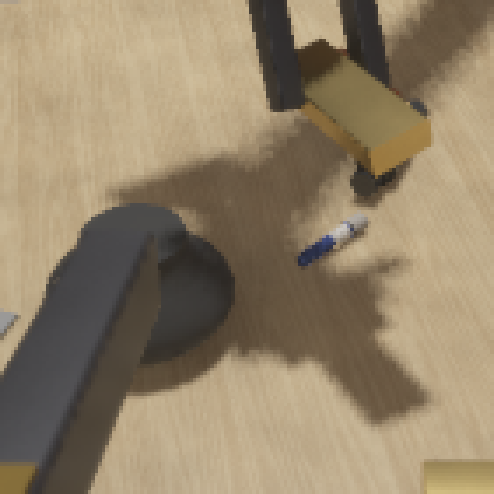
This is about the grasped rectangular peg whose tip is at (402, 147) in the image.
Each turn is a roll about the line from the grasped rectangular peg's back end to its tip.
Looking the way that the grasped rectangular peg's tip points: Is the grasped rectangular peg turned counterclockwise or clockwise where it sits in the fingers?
clockwise
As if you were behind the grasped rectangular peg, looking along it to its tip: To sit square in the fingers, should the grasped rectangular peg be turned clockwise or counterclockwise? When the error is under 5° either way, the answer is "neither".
counterclockwise
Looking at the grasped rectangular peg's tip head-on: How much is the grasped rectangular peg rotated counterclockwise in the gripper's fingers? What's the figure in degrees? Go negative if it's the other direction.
+17
